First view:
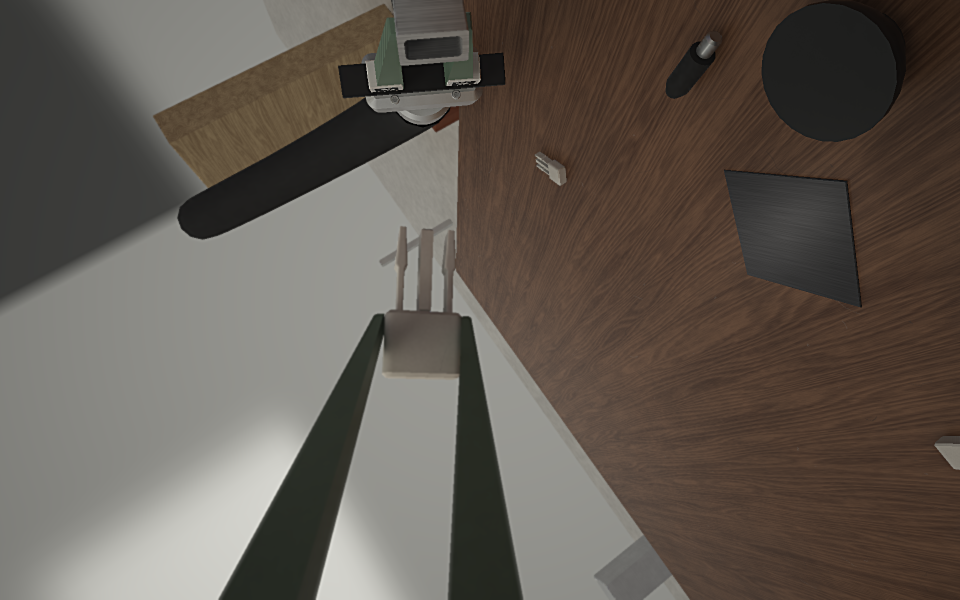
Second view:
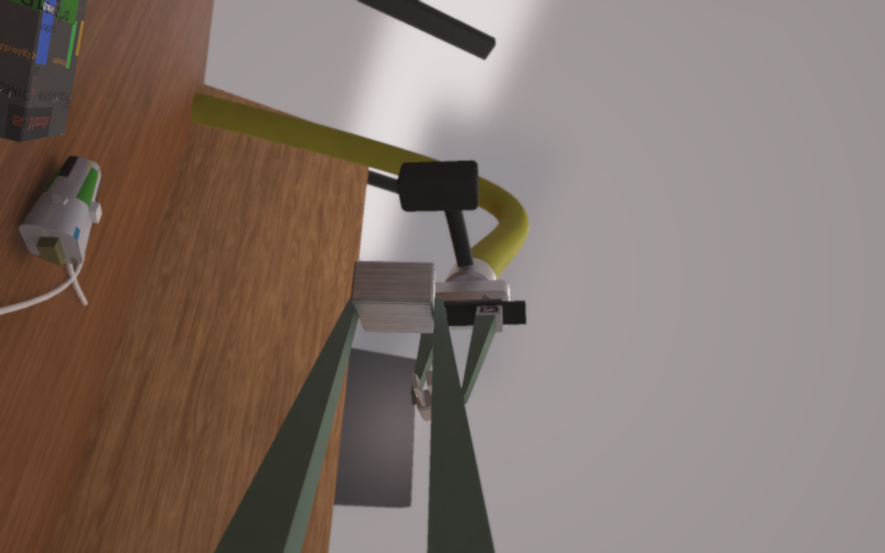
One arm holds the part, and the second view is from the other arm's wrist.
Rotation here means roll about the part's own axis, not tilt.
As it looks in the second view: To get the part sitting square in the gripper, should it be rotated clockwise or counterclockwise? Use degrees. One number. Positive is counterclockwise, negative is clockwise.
-11
